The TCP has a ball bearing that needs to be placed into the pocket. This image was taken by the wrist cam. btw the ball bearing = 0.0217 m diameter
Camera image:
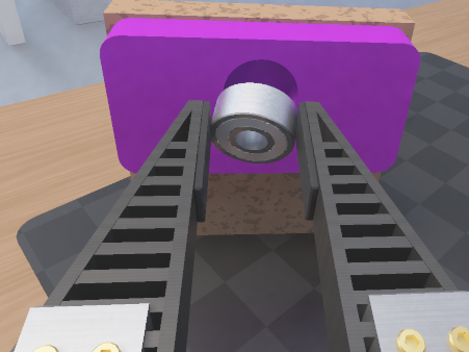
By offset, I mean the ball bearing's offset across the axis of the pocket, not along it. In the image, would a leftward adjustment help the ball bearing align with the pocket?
No

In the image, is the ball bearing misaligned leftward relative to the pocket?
Yes

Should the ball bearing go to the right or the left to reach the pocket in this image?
The right

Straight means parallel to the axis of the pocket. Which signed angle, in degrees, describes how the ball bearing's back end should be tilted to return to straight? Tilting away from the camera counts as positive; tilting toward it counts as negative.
-19°

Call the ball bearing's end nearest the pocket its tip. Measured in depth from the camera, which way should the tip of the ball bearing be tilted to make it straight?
Away from the camera

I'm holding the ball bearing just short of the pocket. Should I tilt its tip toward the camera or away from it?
Away from the camera.

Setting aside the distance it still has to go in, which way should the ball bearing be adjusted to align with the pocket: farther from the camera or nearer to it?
Farther

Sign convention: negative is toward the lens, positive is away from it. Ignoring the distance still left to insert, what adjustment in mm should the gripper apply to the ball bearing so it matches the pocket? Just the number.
4

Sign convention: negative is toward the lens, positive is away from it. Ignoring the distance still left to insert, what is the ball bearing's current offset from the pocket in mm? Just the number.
-4

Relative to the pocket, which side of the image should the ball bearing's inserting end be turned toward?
Left
